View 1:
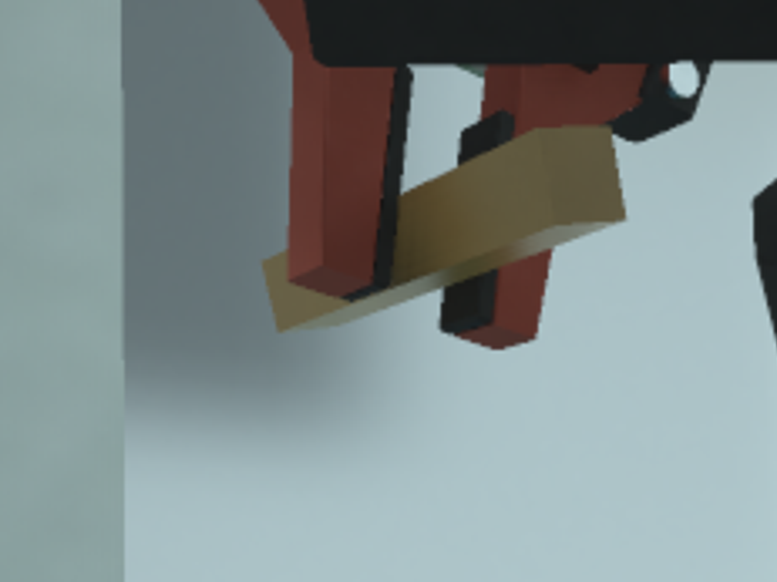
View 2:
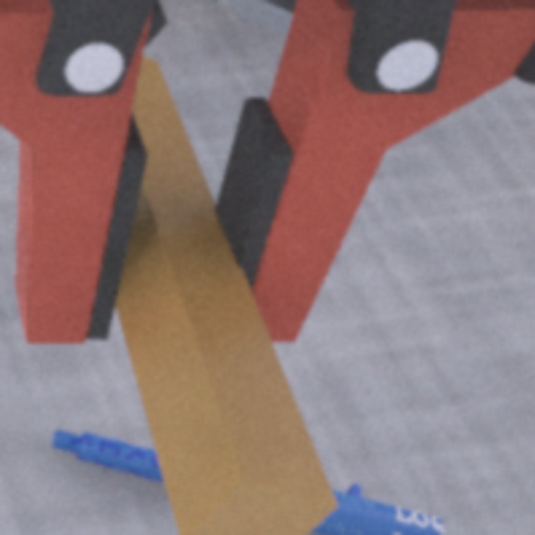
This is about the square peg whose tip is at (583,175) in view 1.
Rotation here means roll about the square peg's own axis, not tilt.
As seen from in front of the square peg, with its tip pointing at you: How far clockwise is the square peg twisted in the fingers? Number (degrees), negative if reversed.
-21.6
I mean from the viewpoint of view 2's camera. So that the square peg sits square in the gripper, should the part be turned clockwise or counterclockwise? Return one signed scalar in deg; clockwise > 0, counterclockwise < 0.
-21.6
